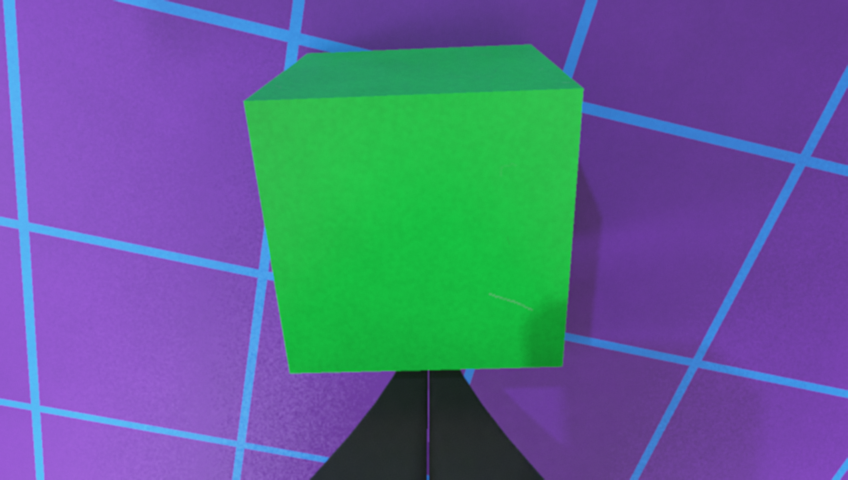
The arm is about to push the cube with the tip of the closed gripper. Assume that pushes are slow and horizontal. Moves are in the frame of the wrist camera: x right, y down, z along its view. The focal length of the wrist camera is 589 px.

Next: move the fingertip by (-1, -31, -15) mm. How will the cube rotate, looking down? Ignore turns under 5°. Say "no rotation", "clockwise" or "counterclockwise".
no rotation

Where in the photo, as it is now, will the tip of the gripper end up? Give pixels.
(423, 196)

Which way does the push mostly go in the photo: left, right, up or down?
up

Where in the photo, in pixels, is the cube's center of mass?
(421, 193)

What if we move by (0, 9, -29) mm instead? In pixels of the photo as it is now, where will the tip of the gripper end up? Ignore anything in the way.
(430, 462)

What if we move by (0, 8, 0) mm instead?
(428, 402)

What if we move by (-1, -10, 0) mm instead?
(422, 311)
